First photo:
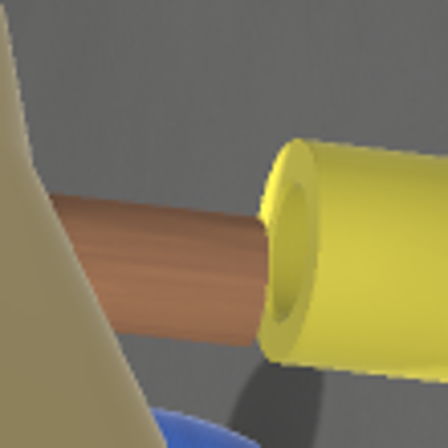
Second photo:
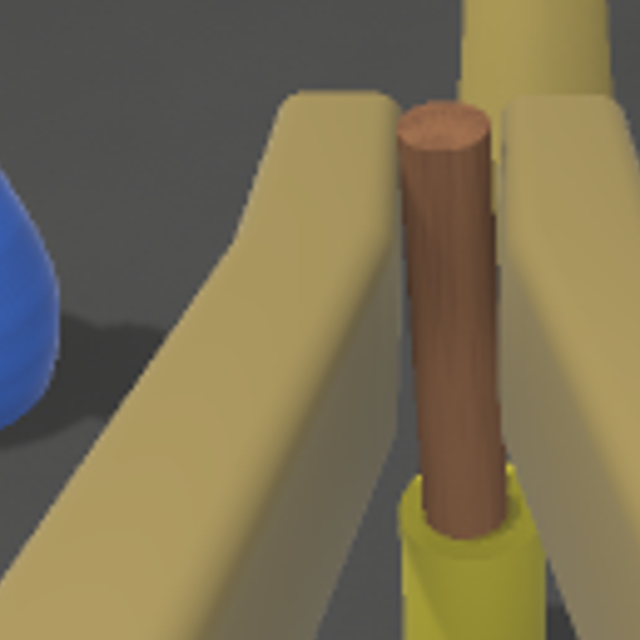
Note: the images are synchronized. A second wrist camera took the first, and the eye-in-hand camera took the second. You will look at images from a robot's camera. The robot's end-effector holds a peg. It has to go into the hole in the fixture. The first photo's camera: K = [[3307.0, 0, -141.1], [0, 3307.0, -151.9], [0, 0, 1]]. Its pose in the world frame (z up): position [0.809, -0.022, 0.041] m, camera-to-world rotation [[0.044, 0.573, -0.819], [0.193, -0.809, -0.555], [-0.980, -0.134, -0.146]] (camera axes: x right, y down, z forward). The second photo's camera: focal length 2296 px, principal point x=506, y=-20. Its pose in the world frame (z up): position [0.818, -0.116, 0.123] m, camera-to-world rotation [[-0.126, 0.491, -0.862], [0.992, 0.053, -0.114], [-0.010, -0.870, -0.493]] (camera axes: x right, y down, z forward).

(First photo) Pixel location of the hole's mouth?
x=285, y=250
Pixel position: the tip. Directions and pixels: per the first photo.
x=252, y=281
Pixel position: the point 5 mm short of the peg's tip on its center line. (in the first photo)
x=164, y=271
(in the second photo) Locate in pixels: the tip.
x=465, y=509
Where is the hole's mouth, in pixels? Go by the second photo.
x=472, y=507
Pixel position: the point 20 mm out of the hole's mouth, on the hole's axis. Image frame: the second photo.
x=468, y=319
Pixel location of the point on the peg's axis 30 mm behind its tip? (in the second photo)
x=448, y=207
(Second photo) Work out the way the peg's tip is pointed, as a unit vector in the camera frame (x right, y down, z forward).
[0.04, 0.88, 0.47]
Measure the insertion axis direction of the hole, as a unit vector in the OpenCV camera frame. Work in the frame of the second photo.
[0.01, 0.87, 0.49]
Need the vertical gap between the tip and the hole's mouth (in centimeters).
0.2 cm
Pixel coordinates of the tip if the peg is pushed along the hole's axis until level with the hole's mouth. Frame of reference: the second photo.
x=466, y=530
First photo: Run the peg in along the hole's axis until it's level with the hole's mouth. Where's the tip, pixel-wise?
x=292, y=286
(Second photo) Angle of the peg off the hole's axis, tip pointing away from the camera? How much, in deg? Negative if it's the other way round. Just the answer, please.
-1.8
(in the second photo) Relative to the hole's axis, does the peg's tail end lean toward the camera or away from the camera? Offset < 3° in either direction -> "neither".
neither
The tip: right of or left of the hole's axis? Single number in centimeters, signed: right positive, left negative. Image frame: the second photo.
-0.1
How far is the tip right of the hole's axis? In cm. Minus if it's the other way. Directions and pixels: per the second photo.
-0.1
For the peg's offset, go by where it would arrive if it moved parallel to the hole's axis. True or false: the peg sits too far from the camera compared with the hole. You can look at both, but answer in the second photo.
False
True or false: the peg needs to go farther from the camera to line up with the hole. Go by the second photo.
True
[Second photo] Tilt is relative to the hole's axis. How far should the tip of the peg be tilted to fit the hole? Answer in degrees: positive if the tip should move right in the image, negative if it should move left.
-1.5°
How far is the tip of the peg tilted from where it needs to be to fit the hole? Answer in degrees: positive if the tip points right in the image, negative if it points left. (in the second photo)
+1.5°
